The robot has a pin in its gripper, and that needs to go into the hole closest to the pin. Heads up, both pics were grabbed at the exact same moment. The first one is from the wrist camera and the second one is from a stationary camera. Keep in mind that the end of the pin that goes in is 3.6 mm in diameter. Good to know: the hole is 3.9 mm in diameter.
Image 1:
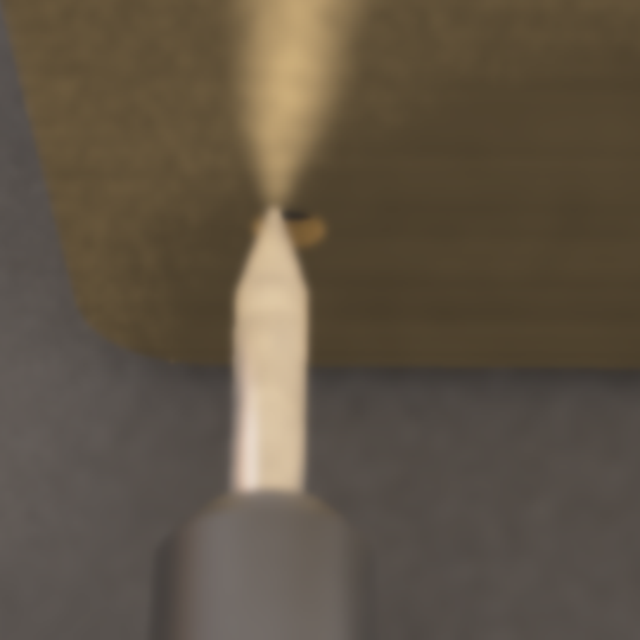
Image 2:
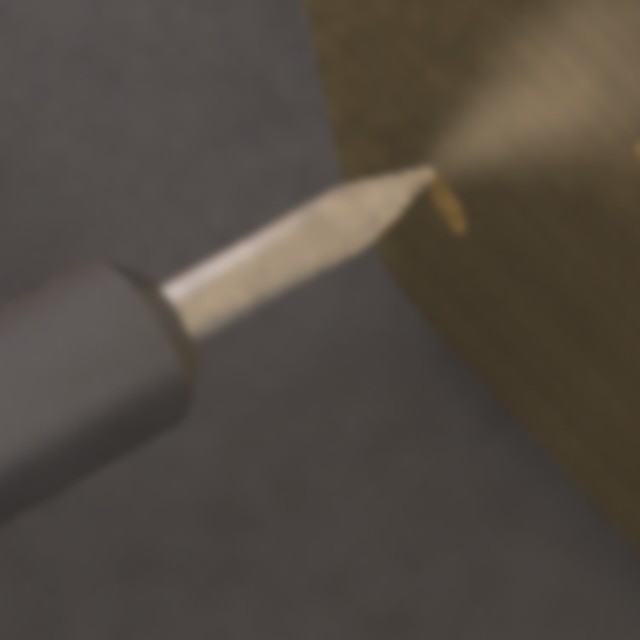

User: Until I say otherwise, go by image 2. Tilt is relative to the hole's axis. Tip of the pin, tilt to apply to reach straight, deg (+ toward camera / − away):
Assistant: 5.0°
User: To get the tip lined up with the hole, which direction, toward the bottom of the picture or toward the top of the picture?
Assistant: down
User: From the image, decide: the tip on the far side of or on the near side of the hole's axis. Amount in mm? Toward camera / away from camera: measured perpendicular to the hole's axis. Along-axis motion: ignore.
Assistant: 1.2 mm to the near side
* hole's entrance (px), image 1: (288,229)
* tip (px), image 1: (274,211)
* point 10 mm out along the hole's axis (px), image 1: (277,394)
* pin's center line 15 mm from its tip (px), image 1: (267,461)
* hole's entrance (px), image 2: (445,202)
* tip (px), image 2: (430,171)
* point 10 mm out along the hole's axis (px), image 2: (296,288)
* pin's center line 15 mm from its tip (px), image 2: (210,297)
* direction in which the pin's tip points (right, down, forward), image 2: [0.75, -0.50, 0.43]
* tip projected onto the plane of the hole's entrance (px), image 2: (433,170)
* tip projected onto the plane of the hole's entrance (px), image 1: (274,208)
